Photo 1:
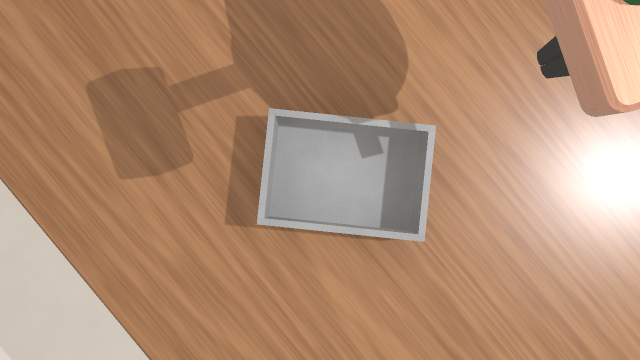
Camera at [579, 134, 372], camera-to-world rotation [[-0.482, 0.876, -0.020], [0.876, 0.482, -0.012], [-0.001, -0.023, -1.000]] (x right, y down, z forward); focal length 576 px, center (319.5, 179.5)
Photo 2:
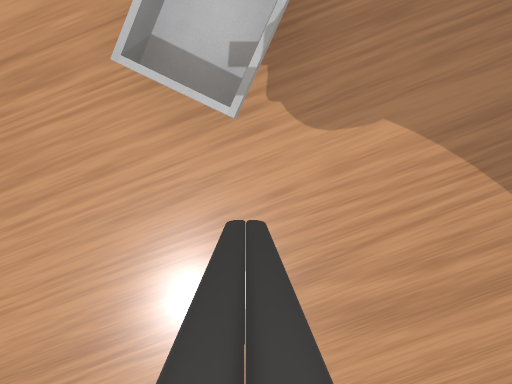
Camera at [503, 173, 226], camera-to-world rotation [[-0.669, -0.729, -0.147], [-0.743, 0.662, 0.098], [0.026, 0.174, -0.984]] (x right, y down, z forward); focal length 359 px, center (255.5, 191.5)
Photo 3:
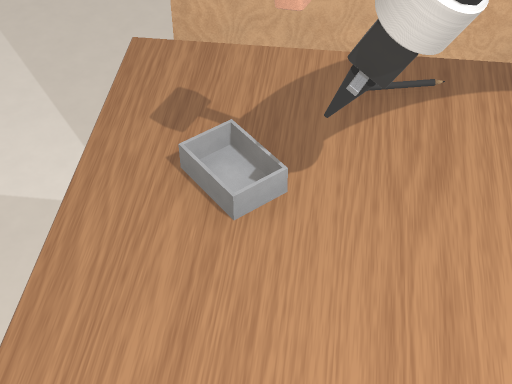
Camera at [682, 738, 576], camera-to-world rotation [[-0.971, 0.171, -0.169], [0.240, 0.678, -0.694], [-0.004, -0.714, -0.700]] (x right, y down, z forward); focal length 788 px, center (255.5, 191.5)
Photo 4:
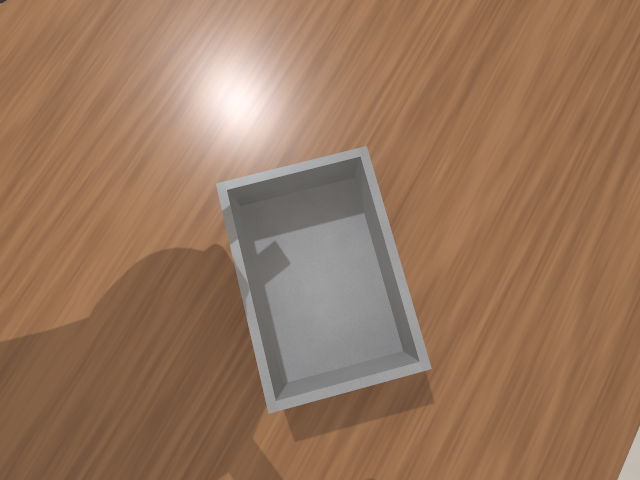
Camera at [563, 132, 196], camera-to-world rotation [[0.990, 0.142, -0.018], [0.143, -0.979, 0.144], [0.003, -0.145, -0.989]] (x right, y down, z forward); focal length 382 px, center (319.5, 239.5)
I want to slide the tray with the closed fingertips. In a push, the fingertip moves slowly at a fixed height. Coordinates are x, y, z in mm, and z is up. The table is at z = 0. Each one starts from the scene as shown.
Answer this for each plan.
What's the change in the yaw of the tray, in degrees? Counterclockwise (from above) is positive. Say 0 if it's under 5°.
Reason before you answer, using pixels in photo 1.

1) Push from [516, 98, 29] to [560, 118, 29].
Center of mass: [345, 175]
Path: [318, 71] to [312, 152]
Looking along the push, its line passes 21 mm right of the center of mass.
Pushing on the right turns it counterclockwise.
Answer: 18

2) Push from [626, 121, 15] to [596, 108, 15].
Center of mass: [345, 175]
Path: [266, 250] to [271, 197]
Looking along the push, its line passes 44 mm left of the center of mass.
Pushing on the left turns it clockwise.
Answer: -24

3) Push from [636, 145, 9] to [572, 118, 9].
Center of mass: [345, 175]
Path: [292, 282] to [304, 170]
Looking along the push, its line passes 26 mm left of the center of mass.
Pushing on the left turns it clockwise.
Answer: -35
